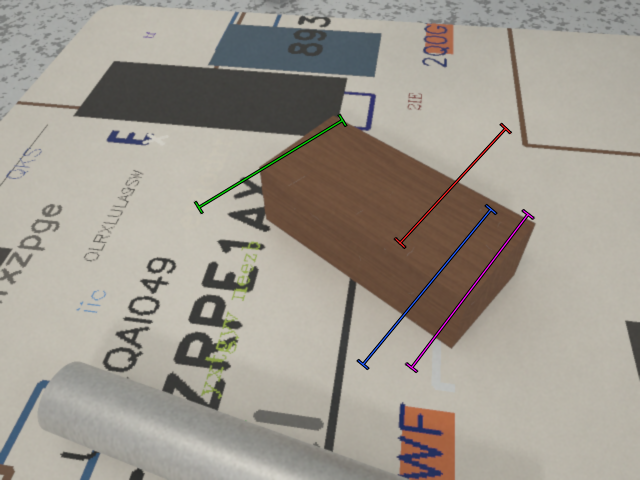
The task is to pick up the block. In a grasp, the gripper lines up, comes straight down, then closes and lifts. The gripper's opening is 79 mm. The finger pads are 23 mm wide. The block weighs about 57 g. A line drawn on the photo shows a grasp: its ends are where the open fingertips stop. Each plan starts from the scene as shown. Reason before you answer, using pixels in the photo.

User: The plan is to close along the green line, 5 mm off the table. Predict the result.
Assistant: Open fingertips: (198, 207) and (342, 120)
Way in: clear.
Between the pads: nothing. They close 4 mm to the side of it.
Answer: The fingers miss it, and close on air.

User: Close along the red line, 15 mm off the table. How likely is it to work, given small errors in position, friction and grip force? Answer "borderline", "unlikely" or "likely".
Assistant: Open fingertips: (400, 242) and (505, 128)
Way in: a finger hits the block at (432, 235).
Answer: unlikely
